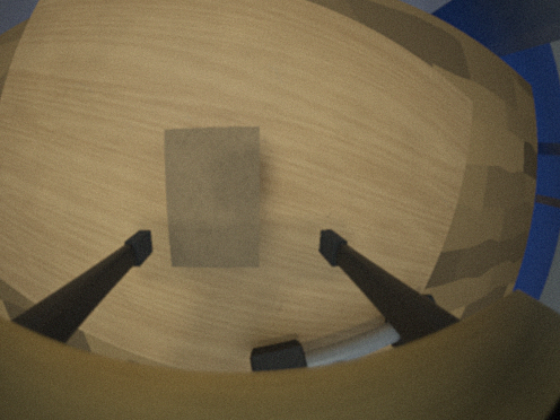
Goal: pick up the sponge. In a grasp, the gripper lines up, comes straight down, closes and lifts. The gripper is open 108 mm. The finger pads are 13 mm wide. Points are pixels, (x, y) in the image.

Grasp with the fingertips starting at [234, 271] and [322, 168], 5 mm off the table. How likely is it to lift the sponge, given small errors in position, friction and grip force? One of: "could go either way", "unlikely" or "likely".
unlikely
